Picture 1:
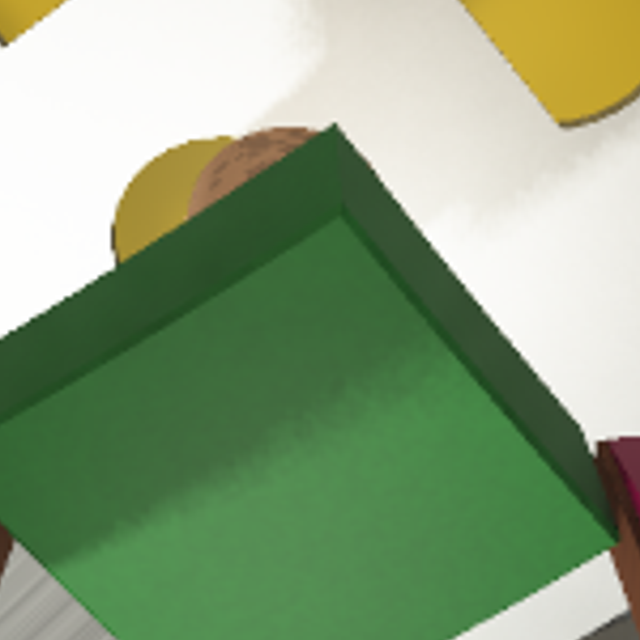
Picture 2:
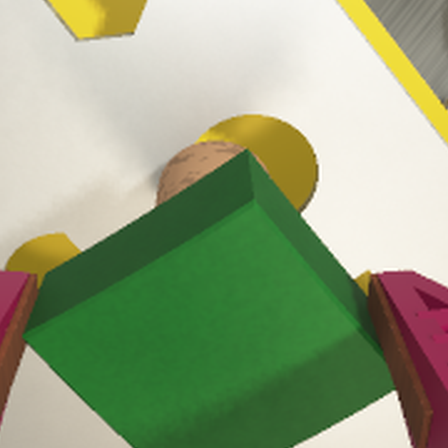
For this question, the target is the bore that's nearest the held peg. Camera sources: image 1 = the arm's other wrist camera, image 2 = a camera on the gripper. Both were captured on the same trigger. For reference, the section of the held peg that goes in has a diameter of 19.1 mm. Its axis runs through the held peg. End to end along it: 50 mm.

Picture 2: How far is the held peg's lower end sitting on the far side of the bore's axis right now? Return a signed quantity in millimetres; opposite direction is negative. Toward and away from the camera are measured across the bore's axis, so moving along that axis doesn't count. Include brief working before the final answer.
Picture 2: leading end at (215, 192), bore at (251, 176)
Picture 1: leading end at (288, 219), bore at (226, 244)
Let g be the gap along the axis, d the offset away from picture 2's camera, and s the offset to the right in picture 2
s ≈ -6.2 mm
In picture 2 it looks 1.9 mm out along the axis: 0.4 g + 0.91 d + 0.05 s = 1.9
In picture 1 it looks -3.3 mm out along the axis: 0.39 g - 0.9 d + 0.22 s = -3.3
Solving: g = 0.3 mm, d = 2.3 mm
Final answer: 2.3

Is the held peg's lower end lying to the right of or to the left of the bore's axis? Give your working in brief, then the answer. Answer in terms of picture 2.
Leading end at (215, 192), bore at (251, 176)
Gap along the axis ≈ 0.3 mm
Pushed straight in, it lands at (215, 192)
Its miss has a component of 37.4 px to the left
Scale that way ≈ 6.04 px/mm
Offset = 37.4 / 6.04 = 6.2 mm
Final answer: left
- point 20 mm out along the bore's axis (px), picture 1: (212, 334)
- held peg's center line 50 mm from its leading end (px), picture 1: (283, 514)
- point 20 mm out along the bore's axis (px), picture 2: (259, 231)
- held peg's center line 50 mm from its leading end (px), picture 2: (218, 370)
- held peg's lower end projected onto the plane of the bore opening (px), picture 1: (288, 218)
